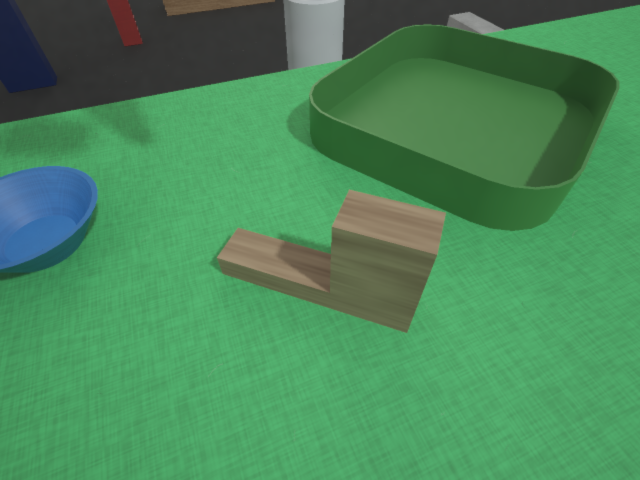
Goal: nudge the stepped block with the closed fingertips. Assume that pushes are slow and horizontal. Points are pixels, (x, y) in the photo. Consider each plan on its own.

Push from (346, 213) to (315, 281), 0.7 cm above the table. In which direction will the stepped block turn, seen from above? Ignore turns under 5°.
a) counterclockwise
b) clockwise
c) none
a

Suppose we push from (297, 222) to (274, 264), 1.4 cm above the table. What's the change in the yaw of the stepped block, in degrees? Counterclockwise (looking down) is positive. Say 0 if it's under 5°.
18

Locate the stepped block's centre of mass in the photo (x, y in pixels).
(350, 266)

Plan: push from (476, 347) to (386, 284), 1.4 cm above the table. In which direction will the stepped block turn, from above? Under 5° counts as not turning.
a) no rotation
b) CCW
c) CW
b

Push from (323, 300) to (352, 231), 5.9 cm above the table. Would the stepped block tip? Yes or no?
Yes

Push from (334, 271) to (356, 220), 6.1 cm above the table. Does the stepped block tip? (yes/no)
yes

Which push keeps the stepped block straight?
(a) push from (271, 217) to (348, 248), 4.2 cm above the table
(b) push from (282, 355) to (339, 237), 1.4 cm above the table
(a)

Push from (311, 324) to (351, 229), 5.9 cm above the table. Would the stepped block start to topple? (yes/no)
yes

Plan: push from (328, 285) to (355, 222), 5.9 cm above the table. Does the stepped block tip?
Yes

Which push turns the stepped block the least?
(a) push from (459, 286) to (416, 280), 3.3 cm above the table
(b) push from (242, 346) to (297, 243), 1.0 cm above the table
(a)
